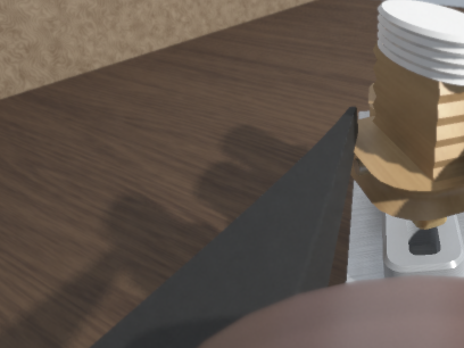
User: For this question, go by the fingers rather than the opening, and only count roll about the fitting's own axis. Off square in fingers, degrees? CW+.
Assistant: -27°

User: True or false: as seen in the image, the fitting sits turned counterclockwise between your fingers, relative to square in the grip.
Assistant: True

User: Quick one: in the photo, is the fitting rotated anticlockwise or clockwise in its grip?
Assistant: It's rotated anticlockwise in its grip.

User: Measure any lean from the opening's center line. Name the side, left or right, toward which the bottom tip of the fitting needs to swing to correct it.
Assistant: right

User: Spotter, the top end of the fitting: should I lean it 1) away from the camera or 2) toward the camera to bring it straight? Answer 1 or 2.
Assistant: 2

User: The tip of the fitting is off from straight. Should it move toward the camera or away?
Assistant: away

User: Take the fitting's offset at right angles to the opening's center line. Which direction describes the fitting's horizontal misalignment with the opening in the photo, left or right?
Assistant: Left

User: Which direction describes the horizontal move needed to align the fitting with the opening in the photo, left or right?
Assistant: Right

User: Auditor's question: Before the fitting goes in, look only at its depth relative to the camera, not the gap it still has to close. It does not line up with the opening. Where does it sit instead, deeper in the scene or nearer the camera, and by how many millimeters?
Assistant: Nearer the camera, 17.8 mm

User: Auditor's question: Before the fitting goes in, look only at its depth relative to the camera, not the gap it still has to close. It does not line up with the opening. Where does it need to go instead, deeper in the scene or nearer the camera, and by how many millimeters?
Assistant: Deeper in the scene, 17.8 mm

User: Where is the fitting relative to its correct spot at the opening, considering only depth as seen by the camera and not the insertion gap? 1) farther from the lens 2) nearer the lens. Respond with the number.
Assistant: 2

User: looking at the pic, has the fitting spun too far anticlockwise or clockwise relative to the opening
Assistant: anticlockwise

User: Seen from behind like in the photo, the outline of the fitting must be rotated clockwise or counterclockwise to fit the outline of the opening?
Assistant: clockwise
